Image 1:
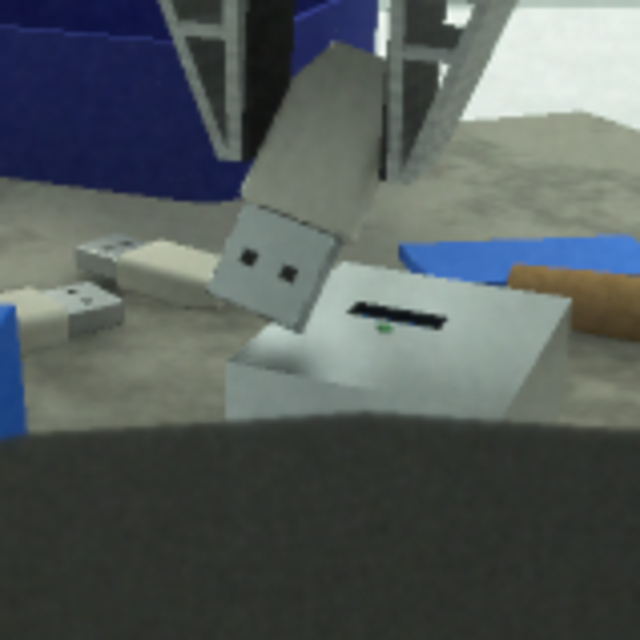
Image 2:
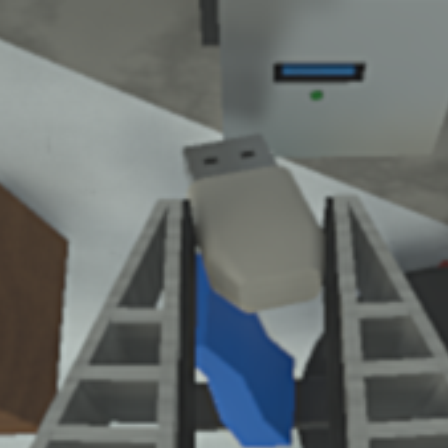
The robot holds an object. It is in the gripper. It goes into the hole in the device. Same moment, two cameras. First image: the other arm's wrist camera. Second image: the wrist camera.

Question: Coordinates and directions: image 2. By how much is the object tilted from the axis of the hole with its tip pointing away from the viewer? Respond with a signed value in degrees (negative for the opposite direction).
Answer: 32
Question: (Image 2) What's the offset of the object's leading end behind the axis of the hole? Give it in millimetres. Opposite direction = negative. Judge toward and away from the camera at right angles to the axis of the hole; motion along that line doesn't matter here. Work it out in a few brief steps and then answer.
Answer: Image 2: tip at (223, 152), hole at (319, 72)
Image 1: tip at (253, 313), hole at (397, 315)
Let g be the gap along the axis, d the offset away from image 2's camera, and s the offset to the right in image 2
s ≈ -13.8 mm
In image 2 it looks 10.7 mm out along the axis: 0.83 g + 0.56 d + 0.04 s = 10.7
In image 1 it looks -0.9 mm out along the axis: 0.93 g - 0.35 d - 0.09 s = -0.9
Solving: g = 3.4 mm, d = 15.1 mm
Answer: 15.1
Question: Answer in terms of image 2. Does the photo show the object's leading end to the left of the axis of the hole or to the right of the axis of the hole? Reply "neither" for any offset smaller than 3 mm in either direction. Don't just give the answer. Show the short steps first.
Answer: Tip at (223, 152), hole at (319, 72)
Gap along the axis ≈ 3.3 mm
Pushed straight in, it lands at (223, 133)
Its miss has a component of 97.9 px to the left
Scale that way ≈ 7.1 px/mm
Offset = 97.9 / 7.1 = 13.8 mm
Answer: left
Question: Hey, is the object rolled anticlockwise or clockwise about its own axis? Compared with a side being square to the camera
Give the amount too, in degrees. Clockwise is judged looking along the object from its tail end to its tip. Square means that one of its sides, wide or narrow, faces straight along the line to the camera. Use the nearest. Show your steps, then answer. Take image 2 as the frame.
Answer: Across its tip, its midline runs from (182, 159) to (262, 145)
Square to the camera, that would run from (185, 168) to (261, 137)
So it's rolled about 14° clockwise
Answer: 14 degrees clockwise
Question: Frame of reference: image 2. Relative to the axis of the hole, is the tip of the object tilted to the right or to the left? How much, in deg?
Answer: 13 degrees left
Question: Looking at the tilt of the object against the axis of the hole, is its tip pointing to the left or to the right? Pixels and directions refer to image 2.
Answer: left
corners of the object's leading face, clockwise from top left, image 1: (204, 290), (293, 329), (302, 336), (214, 298)
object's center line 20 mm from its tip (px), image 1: (322, 162)
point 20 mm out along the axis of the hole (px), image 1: (407, 162)
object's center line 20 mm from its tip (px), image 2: (252, 225)
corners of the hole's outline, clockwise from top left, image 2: (273, 62), (367, 61), (363, 82), (272, 83)
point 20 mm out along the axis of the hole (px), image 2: (328, 207)
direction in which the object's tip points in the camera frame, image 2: [-0.20, -0.37, 0.91]
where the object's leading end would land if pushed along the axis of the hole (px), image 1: (252, 339)
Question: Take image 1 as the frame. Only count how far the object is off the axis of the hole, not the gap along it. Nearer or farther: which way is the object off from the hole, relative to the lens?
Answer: Nearer
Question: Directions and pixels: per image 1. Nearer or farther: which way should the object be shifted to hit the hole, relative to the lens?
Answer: Farther
